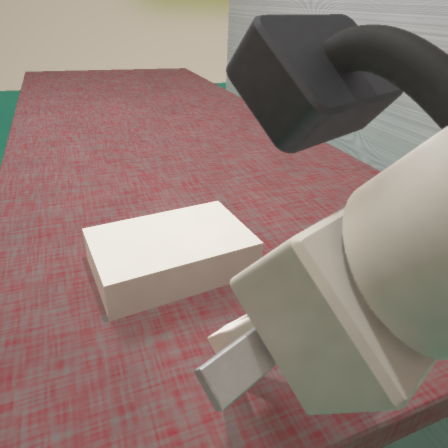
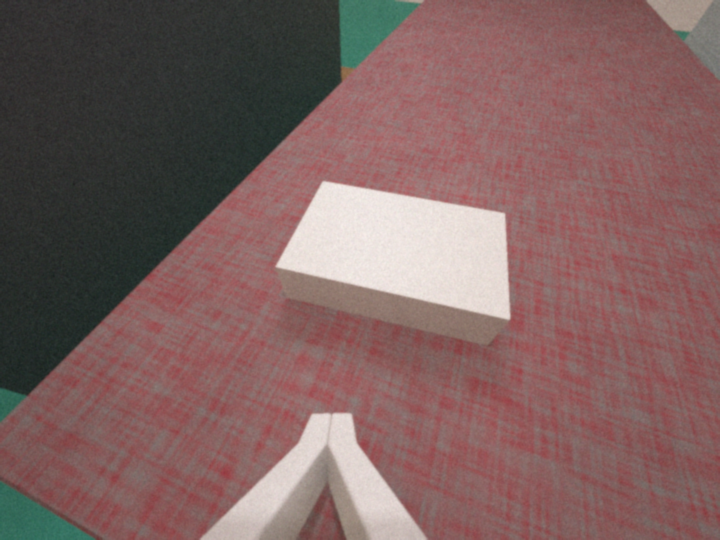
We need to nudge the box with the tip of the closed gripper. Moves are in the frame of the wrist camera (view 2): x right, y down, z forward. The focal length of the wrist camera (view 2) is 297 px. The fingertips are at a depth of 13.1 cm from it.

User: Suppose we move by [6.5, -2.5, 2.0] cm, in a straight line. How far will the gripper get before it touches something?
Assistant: All the way

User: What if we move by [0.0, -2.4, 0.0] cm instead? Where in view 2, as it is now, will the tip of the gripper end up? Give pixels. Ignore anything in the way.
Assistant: [331, 377]
